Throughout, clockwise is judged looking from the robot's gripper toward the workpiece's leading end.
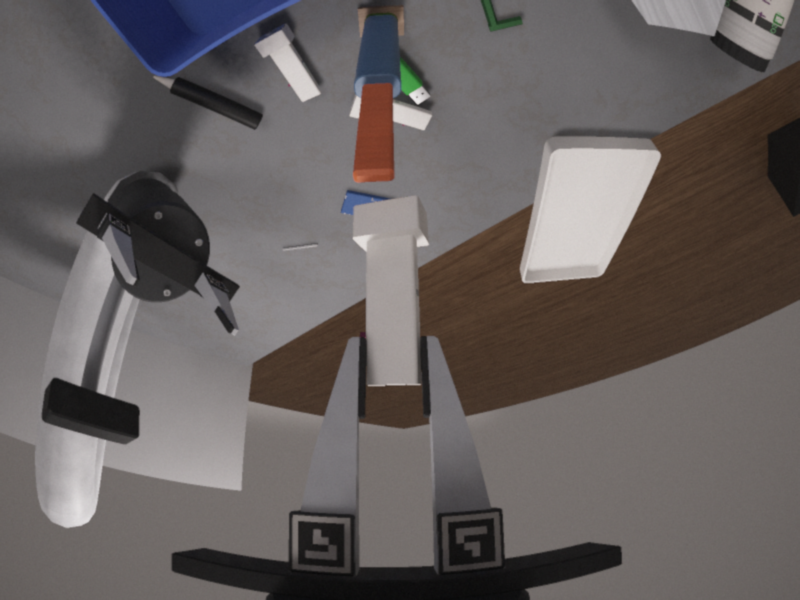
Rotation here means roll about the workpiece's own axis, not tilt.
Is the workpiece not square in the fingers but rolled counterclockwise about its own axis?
yes

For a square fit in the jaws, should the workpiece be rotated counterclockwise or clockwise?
clockwise
